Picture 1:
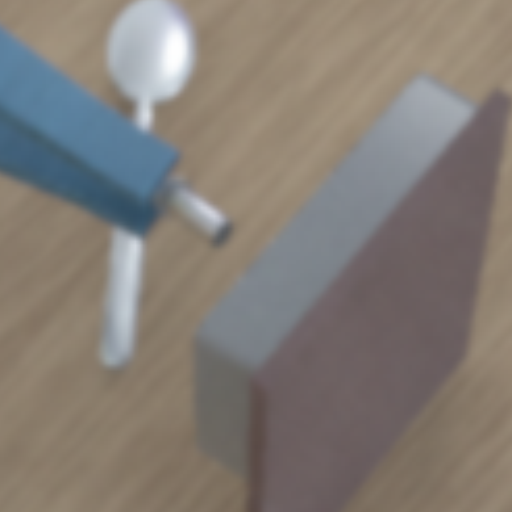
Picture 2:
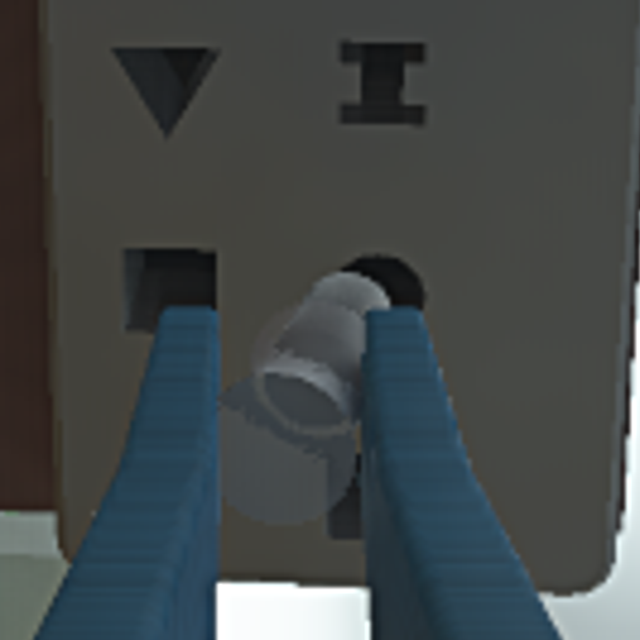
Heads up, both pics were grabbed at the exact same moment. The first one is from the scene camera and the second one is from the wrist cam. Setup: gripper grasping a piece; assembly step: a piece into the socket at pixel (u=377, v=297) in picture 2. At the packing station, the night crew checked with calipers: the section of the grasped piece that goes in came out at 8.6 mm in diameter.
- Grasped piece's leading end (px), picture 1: (222, 234)
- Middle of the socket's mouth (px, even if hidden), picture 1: (272, 291)
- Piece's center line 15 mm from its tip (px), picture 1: (183, 204)
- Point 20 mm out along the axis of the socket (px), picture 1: (210, 251)
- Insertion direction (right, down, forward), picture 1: [0.81, 0.54, -0.22]
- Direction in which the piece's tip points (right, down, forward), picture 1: [0.72, 0.58, -0.38]
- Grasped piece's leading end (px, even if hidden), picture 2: (347, 316)
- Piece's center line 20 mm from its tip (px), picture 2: (313, 380)
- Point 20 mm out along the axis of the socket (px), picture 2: (374, 382)
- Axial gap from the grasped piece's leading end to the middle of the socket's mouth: 21.6 mm
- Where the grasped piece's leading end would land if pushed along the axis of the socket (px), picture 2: (353, 229)
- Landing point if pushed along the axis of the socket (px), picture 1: (289, 276)

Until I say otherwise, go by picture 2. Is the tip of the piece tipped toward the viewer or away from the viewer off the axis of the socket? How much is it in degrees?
8.2 degrees away

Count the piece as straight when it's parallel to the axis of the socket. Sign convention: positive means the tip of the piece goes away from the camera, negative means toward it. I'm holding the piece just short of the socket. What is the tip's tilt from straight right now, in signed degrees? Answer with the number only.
8.2

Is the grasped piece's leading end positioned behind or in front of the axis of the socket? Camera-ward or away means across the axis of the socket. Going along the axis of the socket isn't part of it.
In front

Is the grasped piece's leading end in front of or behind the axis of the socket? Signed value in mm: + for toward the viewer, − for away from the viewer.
7.5

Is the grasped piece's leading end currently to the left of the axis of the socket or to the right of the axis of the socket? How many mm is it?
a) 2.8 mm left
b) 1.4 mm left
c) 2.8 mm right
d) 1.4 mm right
a

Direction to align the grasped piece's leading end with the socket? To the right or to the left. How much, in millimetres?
2.8 mm right

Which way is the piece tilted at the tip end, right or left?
Right

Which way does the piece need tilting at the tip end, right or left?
Left
